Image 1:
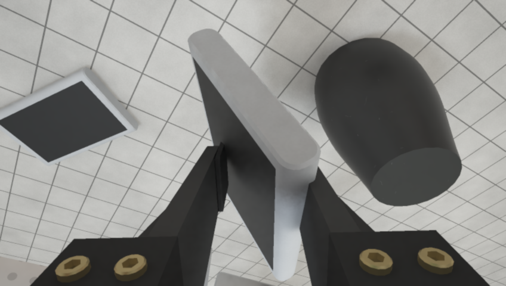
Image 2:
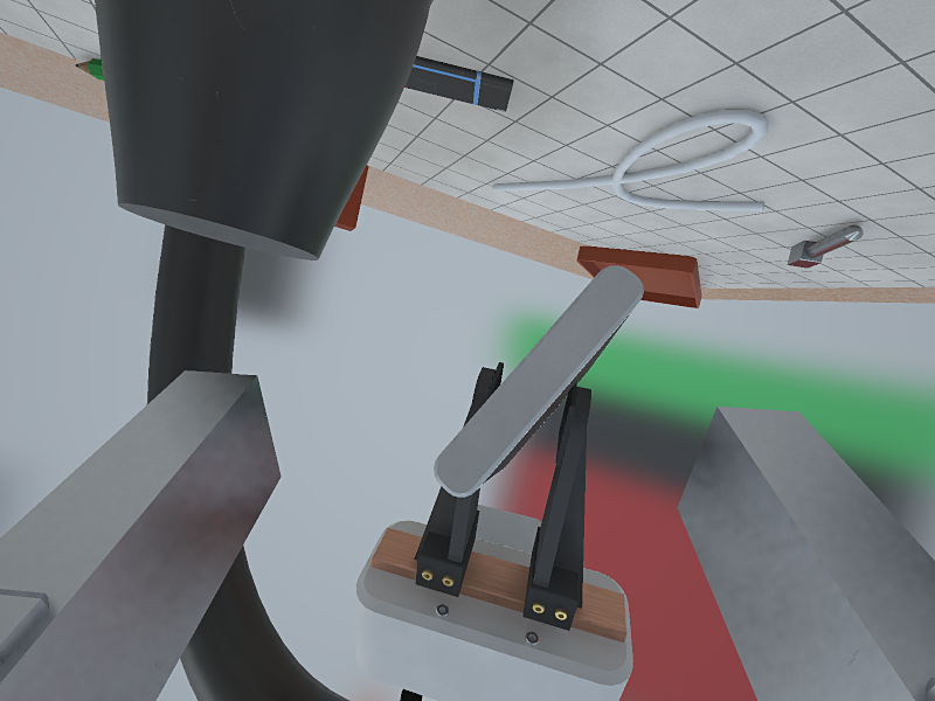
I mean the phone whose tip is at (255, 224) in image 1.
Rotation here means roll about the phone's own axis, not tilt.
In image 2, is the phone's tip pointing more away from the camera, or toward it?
Toward
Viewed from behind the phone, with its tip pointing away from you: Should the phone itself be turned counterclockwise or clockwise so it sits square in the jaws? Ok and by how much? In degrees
Clockwise, 29 degrees
